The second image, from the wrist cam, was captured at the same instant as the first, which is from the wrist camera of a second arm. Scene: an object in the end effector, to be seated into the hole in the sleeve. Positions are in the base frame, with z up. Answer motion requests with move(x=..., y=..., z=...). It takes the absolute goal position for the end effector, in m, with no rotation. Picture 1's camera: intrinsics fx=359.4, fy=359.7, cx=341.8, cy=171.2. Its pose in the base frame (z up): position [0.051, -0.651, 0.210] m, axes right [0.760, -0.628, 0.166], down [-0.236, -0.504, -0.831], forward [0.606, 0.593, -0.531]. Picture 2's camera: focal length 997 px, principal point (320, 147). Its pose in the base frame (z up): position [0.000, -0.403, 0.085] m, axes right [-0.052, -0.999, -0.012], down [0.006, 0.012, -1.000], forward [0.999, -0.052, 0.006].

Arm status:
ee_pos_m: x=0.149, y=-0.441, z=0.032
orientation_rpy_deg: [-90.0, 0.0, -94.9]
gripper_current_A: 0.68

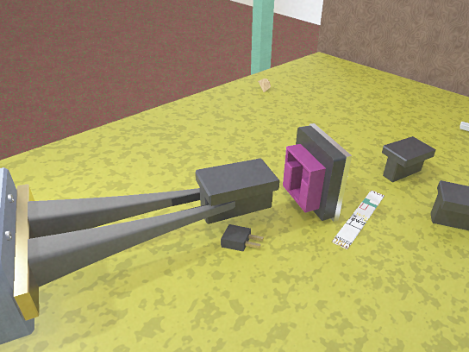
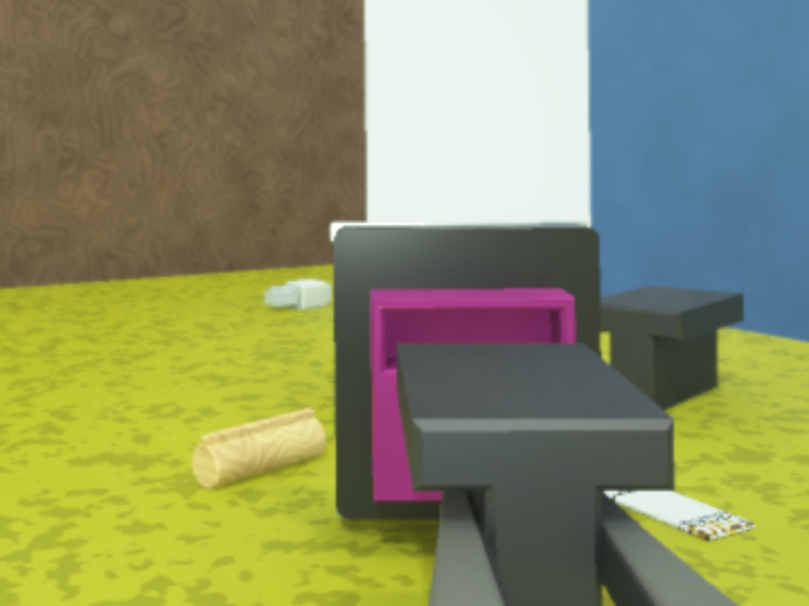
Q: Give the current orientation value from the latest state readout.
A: [-90.0, 0.0, -94.9]

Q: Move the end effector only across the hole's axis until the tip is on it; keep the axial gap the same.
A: move(x=0.149, y=-0.441, z=0.032)

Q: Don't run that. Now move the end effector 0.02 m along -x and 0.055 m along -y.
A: move(x=0.129, y=-0.496, z=0.032)
